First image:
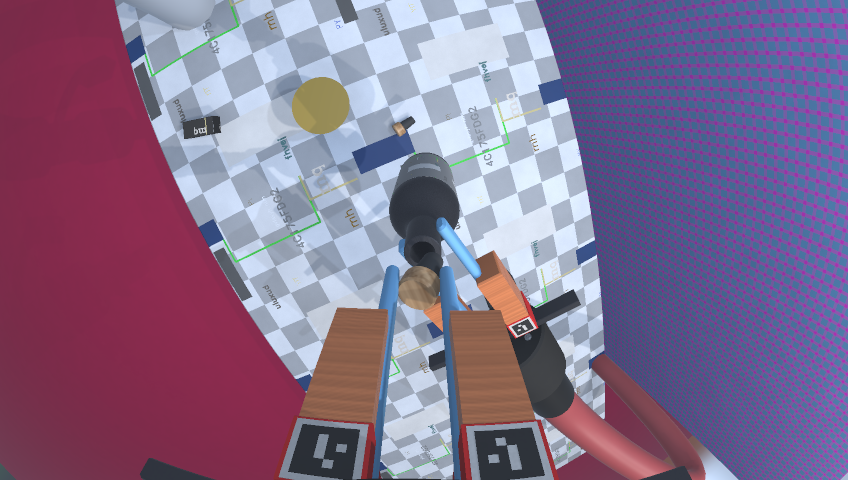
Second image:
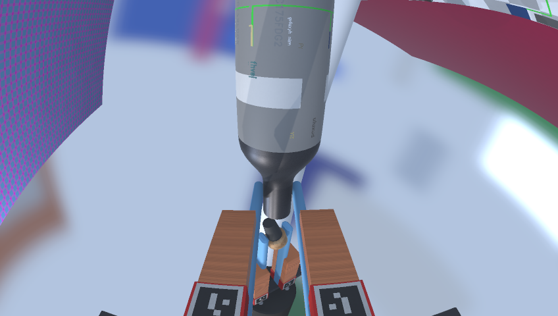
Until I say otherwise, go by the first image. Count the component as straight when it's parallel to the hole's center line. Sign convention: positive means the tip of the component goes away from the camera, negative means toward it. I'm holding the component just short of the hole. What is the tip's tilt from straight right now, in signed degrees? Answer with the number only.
-4
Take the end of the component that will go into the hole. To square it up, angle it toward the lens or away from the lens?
Away from the lens
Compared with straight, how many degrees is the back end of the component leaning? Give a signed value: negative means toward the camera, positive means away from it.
+4°
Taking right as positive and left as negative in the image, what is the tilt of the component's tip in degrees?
16°
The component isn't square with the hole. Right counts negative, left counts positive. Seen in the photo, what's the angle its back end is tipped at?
16°
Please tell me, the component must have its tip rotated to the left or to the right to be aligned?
To the left.
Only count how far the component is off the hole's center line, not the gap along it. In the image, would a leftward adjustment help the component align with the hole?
Yes
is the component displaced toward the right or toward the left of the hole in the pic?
toward the right
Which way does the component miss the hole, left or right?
right
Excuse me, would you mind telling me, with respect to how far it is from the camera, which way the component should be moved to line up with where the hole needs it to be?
Farther from the camera
